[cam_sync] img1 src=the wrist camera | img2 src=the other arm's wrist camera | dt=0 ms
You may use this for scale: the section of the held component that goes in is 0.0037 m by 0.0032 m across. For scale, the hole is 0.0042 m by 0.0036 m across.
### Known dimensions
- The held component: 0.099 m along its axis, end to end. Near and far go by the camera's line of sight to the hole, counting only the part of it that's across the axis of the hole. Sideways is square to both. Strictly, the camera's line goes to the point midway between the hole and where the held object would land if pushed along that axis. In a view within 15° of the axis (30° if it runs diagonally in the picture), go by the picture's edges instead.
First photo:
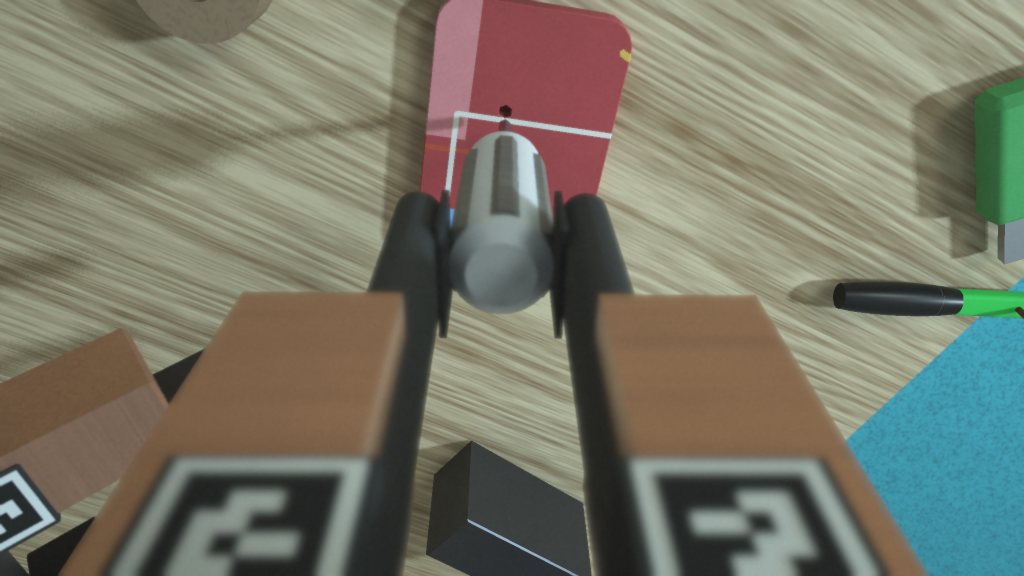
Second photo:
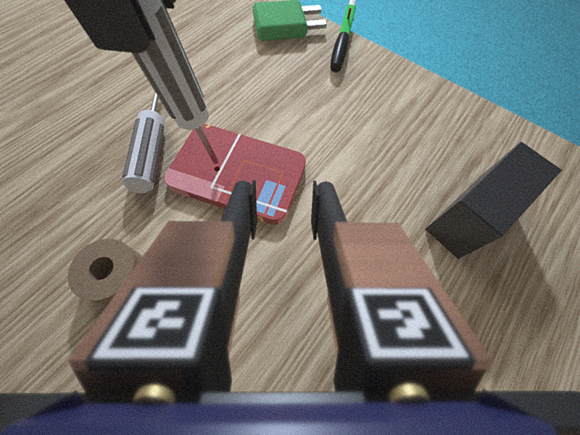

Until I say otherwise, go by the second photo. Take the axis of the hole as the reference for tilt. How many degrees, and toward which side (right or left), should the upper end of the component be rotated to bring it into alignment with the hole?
5° to the right

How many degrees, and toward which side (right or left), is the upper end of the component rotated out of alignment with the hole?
5° to the left

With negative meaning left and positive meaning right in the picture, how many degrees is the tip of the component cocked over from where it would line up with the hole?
5°

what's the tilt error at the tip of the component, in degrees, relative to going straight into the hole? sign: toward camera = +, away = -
+3°

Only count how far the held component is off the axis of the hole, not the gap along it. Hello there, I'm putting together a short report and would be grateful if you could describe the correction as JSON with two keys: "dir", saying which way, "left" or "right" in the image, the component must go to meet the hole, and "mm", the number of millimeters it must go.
{"dir": "left", "mm": 0.8}

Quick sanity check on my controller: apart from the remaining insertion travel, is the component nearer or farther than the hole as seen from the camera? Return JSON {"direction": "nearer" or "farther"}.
{"direction": "nearer"}
